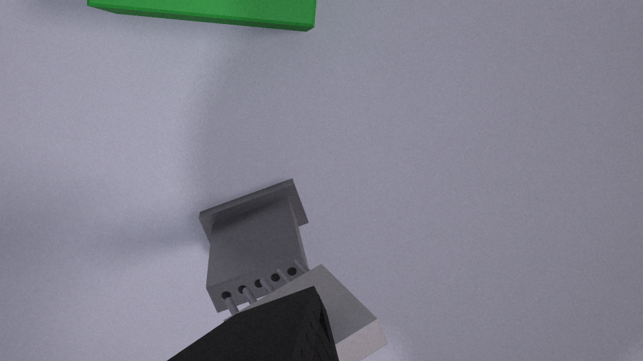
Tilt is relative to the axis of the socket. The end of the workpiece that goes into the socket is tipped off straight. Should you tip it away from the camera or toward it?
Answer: toward
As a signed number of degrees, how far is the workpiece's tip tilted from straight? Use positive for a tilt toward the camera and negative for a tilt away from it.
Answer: -3.1°
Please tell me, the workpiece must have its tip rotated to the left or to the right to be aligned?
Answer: To the right.
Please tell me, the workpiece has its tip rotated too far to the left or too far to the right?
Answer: Too far to the left.
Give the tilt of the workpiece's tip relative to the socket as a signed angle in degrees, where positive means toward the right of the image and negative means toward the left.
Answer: -14.0°
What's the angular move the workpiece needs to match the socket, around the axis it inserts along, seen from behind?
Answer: 3.4 degrees clockwise
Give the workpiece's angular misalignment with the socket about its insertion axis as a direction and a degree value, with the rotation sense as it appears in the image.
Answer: anticlockwise 3.4 deg
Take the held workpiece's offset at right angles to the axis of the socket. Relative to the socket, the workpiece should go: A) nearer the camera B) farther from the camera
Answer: B
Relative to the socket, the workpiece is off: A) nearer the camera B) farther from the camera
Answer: A
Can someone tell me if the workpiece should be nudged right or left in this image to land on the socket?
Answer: It should be nudged left.
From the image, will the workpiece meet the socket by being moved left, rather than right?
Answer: Yes
